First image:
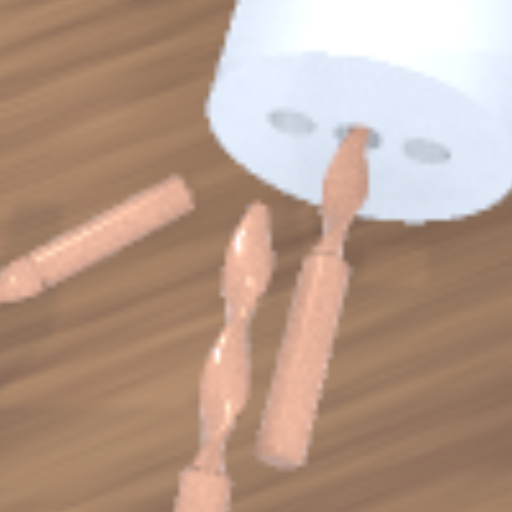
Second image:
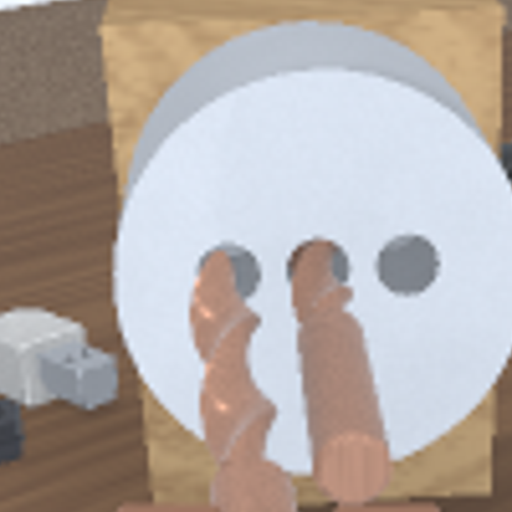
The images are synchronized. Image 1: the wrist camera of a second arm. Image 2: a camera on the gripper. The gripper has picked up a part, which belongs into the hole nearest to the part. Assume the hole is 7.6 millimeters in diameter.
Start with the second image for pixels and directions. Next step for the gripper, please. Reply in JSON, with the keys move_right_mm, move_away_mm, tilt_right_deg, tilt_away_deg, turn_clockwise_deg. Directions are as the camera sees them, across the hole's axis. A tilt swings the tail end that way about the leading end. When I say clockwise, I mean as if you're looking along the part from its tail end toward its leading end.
{"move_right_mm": 1.0, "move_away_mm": 5.9, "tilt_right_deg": -4, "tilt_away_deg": -7, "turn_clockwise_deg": 0}
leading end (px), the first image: [259, 211]
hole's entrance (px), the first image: [291, 122]
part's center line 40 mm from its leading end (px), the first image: [208, 472]
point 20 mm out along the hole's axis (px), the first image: [261, 234]
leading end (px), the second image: [219, 281]
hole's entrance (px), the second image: [228, 274]
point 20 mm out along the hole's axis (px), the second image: [230, 336]
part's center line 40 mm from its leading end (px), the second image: [250, 488]
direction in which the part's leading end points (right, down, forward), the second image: [-0.13, -0.63, 0.77]
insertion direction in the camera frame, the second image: [-0.07, -0.54, 0.84]
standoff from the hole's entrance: 19.1 mm
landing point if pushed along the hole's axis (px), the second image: [219, 226]
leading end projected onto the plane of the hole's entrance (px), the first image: [288, 102]
